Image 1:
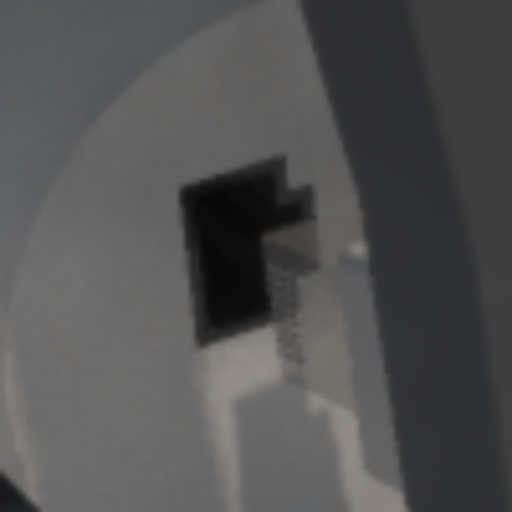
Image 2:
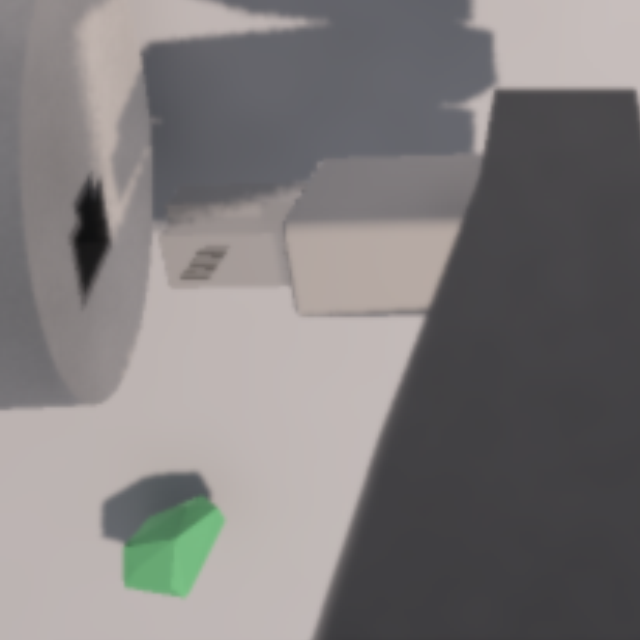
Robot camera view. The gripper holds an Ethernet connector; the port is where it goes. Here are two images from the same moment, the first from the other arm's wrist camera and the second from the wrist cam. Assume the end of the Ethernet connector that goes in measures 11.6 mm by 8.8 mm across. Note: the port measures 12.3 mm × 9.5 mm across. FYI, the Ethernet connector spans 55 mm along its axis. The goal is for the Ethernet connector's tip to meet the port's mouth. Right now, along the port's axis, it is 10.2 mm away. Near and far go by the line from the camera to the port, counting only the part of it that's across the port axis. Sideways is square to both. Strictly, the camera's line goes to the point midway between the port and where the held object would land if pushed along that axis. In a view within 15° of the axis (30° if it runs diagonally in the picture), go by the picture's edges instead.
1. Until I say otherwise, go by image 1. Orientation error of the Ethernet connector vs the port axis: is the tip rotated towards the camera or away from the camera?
away
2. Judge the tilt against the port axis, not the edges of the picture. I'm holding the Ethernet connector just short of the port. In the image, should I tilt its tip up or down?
Up
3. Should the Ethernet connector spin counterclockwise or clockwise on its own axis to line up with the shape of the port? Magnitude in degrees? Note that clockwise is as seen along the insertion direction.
counterclockwise, 2°
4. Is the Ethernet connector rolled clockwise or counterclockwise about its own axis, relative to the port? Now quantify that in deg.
clockwise, 2°
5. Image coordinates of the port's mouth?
(240, 252)
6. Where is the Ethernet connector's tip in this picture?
(305, 295)
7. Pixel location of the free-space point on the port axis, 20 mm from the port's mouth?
(366, 357)
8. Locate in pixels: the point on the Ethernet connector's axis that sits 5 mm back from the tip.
(340, 311)
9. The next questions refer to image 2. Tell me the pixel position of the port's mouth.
(91, 240)
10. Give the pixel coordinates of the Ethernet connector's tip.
(180, 238)
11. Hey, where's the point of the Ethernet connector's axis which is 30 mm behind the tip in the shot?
(438, 232)
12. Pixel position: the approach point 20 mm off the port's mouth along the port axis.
(268, 234)
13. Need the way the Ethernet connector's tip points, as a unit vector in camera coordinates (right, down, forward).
[-0.99, 0.03, 0.10]
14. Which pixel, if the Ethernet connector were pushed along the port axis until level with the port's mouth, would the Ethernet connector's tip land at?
(89, 241)
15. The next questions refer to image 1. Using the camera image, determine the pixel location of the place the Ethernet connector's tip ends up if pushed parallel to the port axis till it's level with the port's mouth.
(243, 243)
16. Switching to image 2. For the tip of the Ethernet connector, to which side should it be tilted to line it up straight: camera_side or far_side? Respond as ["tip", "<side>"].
["tip", "camera_side"]
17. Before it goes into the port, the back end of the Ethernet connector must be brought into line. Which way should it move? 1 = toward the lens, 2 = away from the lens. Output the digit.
2
